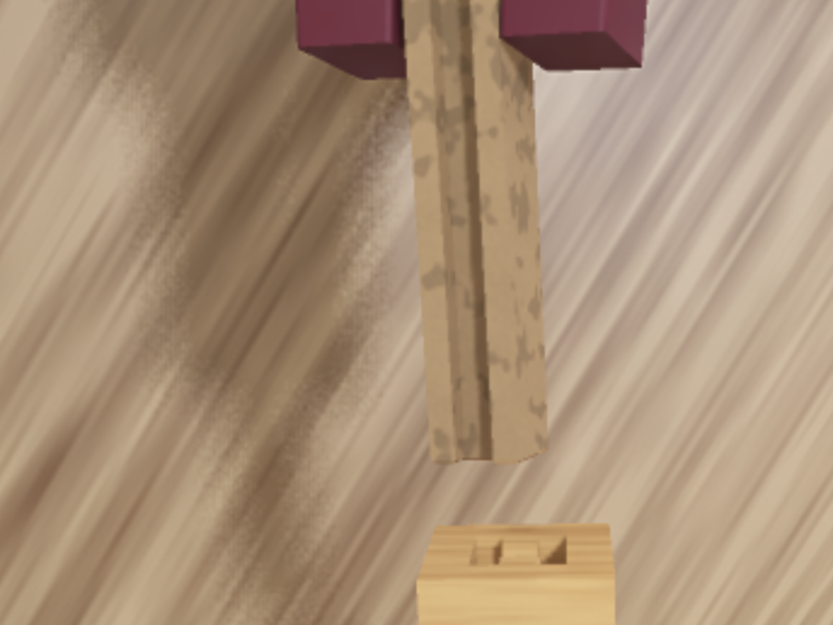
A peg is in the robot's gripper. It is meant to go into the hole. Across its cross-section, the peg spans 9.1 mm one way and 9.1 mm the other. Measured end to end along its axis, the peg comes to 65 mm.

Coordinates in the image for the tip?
(491, 457)
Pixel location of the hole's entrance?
(519, 550)
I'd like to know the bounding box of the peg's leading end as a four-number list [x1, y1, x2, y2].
[432, 451, 547, 464]
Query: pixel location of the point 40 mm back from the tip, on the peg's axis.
(469, 31)
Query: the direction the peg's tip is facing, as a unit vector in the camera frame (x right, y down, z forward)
[0.04, 0.98, 0.21]
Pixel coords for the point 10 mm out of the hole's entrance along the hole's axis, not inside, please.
(516, 452)
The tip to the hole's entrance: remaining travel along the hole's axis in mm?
9 mm
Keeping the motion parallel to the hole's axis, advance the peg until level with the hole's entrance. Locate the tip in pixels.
(493, 544)
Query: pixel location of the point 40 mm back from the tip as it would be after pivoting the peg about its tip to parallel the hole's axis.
(476, 25)
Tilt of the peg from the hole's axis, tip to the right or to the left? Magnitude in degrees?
right, 1.0°
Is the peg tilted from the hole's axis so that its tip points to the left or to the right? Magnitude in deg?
right, 1.0°
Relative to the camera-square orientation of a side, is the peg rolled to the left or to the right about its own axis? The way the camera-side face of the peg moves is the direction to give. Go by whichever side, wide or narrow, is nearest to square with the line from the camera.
left
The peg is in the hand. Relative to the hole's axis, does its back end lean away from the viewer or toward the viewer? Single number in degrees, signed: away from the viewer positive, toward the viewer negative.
+5.6
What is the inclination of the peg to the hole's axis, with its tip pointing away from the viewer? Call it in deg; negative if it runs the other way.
-5.6
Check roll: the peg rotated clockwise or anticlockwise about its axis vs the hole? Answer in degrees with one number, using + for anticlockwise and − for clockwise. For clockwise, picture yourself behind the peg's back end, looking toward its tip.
-17.1
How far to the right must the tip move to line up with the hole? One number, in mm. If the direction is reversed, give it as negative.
+3
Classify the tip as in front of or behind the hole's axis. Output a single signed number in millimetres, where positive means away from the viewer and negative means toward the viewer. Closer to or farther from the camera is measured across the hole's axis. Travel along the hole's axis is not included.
+2
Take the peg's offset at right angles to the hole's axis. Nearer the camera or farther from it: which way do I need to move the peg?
Nearer the camera.
